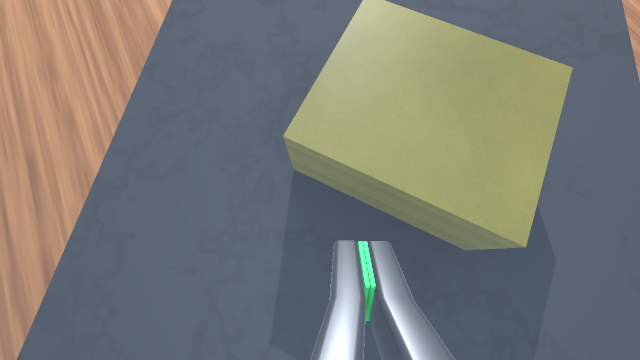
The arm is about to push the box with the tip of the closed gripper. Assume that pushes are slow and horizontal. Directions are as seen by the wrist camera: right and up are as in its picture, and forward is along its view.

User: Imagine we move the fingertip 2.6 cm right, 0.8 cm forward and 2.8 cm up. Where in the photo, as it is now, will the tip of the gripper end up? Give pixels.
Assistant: (422, 181)

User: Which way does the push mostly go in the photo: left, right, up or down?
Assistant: up

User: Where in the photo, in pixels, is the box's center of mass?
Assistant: (416, 124)

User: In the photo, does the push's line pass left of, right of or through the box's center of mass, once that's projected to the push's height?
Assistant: Right of it

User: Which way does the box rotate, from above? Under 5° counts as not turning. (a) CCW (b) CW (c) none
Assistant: a

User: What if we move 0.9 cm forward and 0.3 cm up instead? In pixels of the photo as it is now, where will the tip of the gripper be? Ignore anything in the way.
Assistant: (357, 244)

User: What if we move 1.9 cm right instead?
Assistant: (413, 258)

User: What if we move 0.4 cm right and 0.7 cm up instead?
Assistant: (370, 238)

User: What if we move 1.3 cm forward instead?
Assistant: (355, 248)

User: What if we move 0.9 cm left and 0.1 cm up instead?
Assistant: (334, 255)

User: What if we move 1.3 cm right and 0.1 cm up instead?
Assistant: (395, 255)
